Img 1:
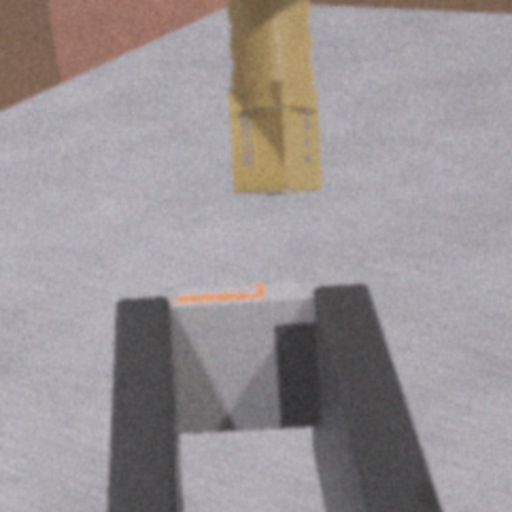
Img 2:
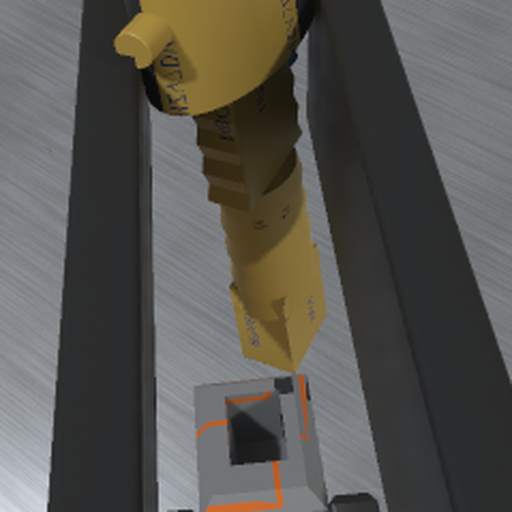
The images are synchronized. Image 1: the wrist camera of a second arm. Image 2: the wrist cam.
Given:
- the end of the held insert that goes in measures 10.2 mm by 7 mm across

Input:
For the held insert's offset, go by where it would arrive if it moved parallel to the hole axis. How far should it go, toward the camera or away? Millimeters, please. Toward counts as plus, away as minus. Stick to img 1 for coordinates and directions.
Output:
+4.5 mm
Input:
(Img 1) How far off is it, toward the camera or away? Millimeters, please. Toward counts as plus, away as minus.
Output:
-4.5 mm
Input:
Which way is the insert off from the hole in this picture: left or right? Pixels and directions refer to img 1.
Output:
right
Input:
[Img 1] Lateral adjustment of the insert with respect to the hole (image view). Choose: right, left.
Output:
Left
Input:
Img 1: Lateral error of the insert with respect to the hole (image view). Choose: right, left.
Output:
Right
